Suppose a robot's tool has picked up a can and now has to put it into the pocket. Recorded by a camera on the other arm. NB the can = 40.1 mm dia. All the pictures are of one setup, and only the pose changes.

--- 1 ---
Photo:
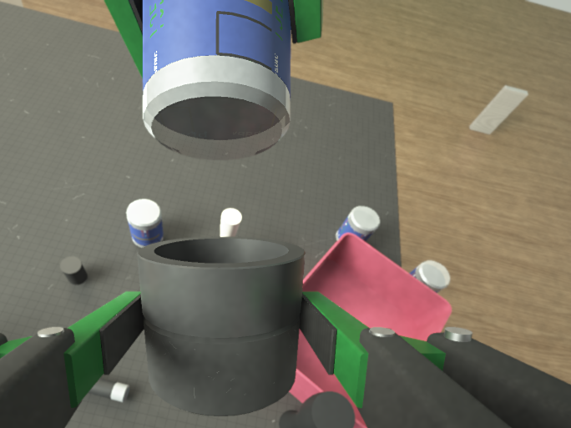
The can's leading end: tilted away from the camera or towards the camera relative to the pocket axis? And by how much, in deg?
Towards, 18°
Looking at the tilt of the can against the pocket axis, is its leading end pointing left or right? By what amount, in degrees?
Left, 1°
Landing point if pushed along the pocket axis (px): [218, 250]
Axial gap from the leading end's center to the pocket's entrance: 32.6 mm

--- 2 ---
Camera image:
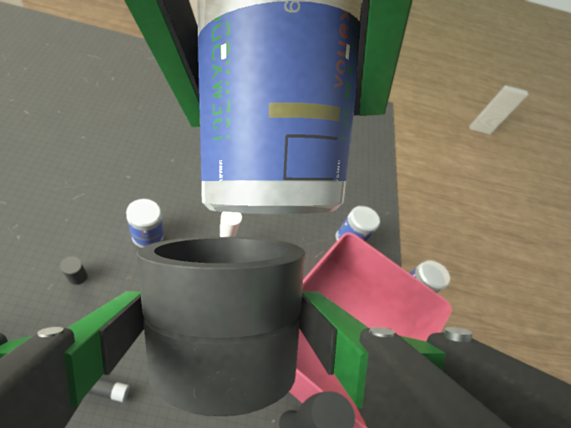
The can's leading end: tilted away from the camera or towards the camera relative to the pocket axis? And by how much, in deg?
0°
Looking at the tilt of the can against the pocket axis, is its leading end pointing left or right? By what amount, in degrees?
0°
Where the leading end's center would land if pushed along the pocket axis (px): [269, 251]
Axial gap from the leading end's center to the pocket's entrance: 12.7 mm

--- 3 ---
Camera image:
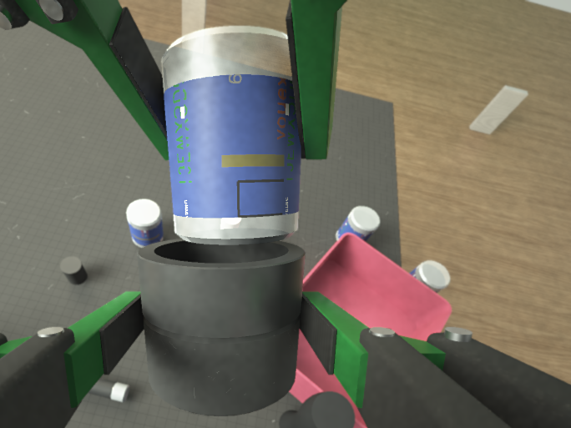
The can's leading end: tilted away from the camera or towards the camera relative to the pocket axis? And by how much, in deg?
0°
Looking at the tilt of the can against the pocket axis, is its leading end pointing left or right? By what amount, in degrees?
Right, 1°
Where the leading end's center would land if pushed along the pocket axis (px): [236, 245]
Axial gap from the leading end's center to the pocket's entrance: 3.5 mm

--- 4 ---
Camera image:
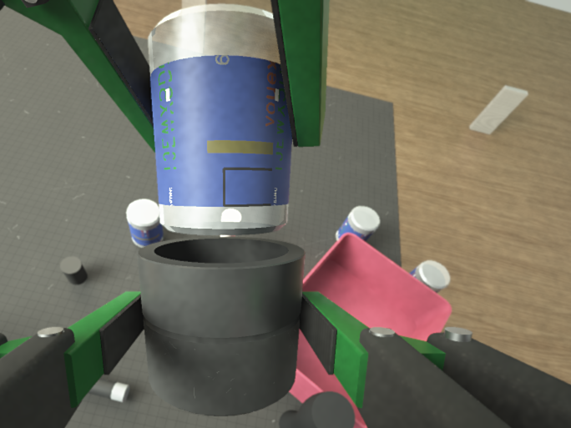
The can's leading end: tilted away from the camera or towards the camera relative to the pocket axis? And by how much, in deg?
0°
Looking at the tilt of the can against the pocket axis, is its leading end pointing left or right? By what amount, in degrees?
0°
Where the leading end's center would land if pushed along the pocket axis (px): [224, 247]
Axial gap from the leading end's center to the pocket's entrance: 6.4 mm

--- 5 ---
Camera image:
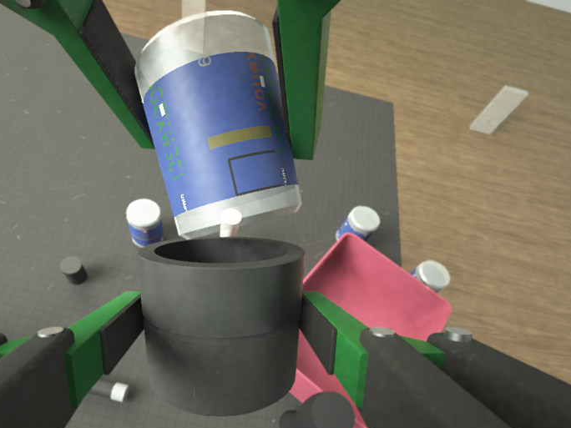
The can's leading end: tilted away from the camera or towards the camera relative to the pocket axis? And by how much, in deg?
Towards, 7°
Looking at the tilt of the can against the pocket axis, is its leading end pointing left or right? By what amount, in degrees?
Right, 14°
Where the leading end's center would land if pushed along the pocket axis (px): [240, 246]
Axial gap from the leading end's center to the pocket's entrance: 6.7 mm

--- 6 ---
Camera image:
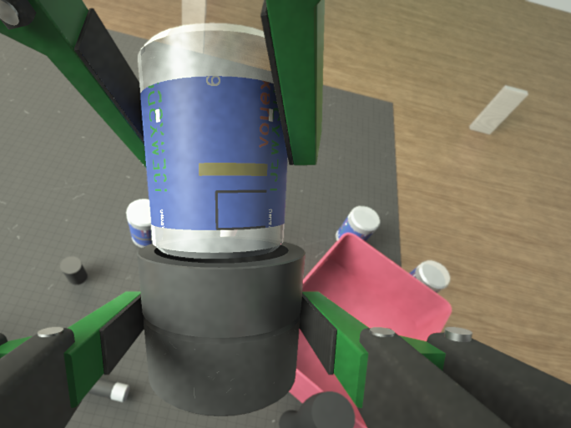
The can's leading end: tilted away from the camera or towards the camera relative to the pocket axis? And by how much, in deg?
0°
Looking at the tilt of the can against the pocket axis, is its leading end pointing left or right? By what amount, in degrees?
0°
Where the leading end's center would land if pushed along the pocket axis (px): [218, 249]
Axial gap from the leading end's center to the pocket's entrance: 1.0 mm

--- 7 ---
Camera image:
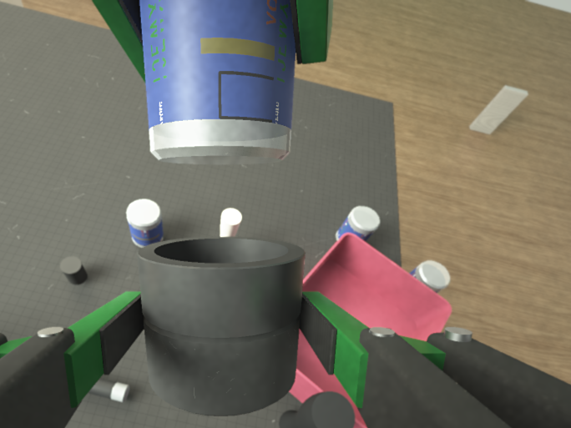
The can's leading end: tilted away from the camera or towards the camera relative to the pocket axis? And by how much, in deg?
0°
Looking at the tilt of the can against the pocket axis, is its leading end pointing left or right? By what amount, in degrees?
0°
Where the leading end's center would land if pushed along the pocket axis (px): [221, 248]
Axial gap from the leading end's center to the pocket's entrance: 26.0 mm

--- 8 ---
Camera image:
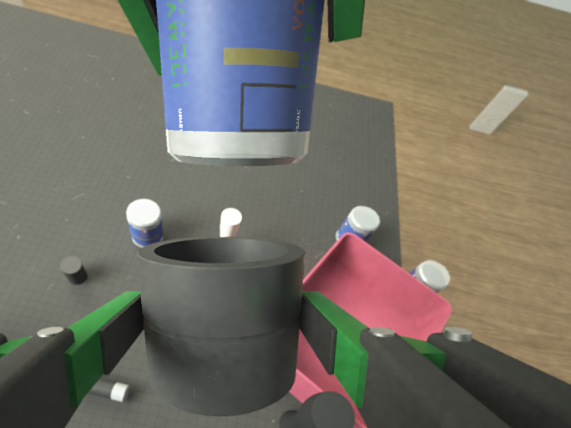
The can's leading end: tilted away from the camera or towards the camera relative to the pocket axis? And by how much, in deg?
Away, 9°
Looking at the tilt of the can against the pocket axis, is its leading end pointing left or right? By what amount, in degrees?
0°
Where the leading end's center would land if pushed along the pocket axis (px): [236, 248]
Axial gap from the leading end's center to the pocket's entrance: 26.6 mm
